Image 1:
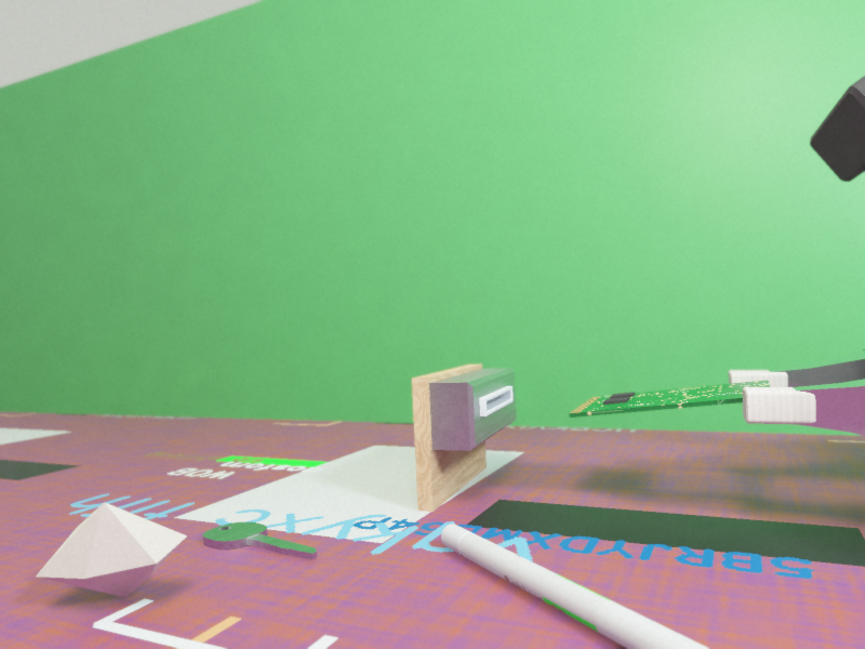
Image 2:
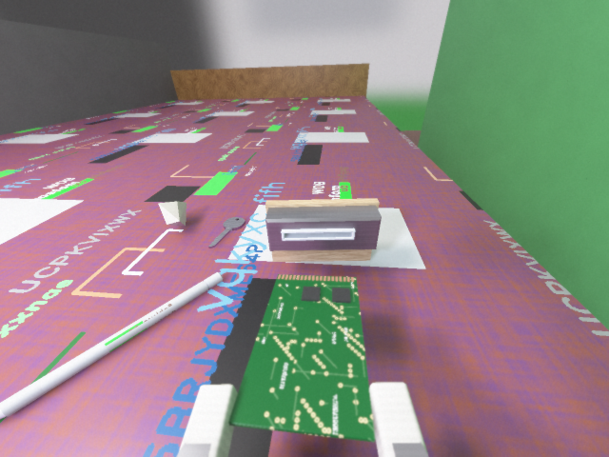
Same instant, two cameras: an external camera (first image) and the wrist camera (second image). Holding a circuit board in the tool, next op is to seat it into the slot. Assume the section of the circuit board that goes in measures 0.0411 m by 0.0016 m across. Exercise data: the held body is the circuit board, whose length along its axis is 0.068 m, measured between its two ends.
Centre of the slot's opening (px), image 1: (500, 400)
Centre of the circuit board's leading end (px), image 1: (581, 406)
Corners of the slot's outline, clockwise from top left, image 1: (486, 402), (511, 390), (512, 398), (487, 411)
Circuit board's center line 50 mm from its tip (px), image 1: (715, 394)
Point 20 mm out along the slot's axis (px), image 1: (547, 400)
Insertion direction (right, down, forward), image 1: [-0.94, 0.04, 0.35]
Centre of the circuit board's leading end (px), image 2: (316, 276)
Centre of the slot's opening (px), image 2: (318, 235)
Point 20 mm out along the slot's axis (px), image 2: (319, 255)
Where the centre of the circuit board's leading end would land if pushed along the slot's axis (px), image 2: (314, 238)
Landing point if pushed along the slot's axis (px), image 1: (499, 406)
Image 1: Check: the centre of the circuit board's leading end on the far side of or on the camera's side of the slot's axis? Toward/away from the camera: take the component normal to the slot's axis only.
Camera's side
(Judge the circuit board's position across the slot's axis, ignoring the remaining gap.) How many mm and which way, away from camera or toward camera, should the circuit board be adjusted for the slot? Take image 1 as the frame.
2 mm away from the camera.
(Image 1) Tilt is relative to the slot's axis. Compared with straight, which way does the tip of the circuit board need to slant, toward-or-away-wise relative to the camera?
Toward the camera
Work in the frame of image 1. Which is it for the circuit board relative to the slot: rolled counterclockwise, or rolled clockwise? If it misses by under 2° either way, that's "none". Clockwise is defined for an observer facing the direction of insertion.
none
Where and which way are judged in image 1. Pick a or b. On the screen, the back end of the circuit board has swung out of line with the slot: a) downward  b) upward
b
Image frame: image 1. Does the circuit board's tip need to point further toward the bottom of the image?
No
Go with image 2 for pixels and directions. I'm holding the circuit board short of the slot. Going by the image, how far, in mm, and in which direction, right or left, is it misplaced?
2 mm, left
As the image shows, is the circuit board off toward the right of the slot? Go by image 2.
No
